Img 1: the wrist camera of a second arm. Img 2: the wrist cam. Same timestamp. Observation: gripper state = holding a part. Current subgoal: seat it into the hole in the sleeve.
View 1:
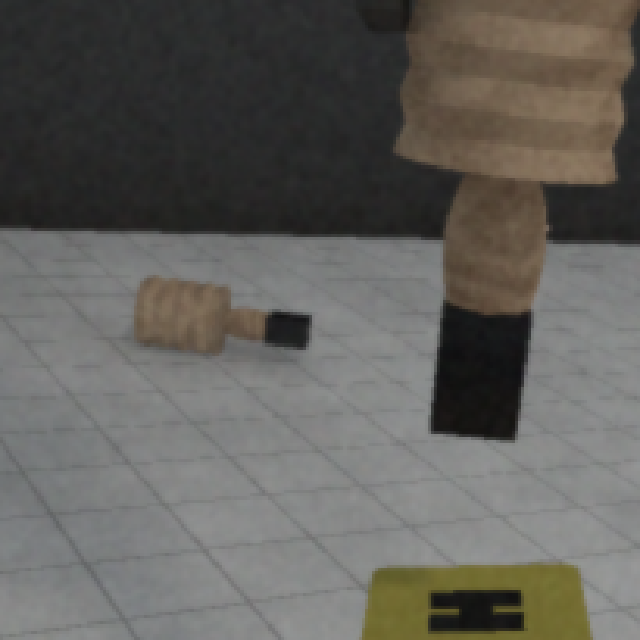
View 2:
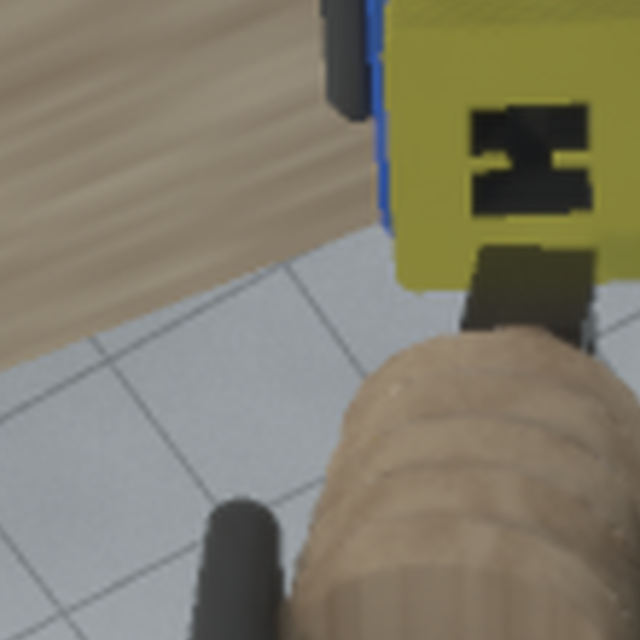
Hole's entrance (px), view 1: (476, 610)
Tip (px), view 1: (473, 425)
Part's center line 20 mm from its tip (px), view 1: (497, 227)
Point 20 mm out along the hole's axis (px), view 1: (472, 426)
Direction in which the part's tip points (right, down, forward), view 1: [-0.13, 0.94, 0.30]
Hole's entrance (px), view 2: (530, 160)
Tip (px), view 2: (539, 295)
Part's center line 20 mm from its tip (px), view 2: (510, 439)
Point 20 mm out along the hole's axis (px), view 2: (539, 276)
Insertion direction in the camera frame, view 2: [-0.05, -0.34, 0.94]
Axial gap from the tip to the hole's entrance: 20 mm
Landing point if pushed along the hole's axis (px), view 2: (531, 180)
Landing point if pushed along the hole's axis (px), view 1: (476, 602)

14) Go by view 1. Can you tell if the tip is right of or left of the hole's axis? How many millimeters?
0 mm

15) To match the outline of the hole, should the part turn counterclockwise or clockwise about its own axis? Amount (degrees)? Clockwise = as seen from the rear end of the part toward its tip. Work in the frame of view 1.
2° counterclockwise

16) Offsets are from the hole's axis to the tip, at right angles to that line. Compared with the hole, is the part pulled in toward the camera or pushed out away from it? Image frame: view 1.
Pushed out

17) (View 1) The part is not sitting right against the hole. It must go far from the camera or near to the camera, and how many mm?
Near to the camera, by 2 mm.

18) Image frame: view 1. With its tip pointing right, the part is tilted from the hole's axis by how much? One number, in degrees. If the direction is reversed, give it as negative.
-8

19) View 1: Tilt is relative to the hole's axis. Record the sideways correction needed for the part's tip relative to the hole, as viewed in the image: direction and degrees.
Right, 8°

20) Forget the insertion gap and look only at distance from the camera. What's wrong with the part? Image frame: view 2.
Too far from the camera.

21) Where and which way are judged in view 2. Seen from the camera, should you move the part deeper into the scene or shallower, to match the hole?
Shallower
